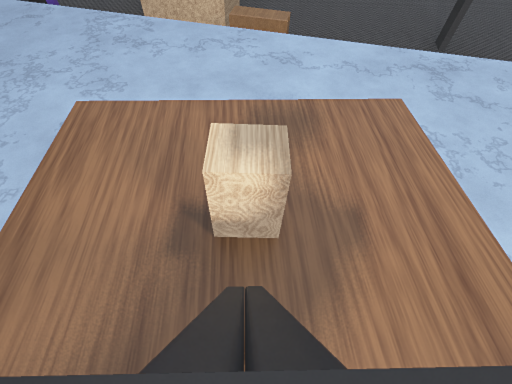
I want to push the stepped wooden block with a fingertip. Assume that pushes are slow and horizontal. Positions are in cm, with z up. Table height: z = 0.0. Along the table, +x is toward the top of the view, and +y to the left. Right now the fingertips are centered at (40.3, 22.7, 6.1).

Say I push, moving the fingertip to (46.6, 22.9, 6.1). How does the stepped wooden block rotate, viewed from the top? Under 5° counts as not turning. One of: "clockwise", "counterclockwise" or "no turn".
no turn

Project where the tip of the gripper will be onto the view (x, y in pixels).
(243, 173)
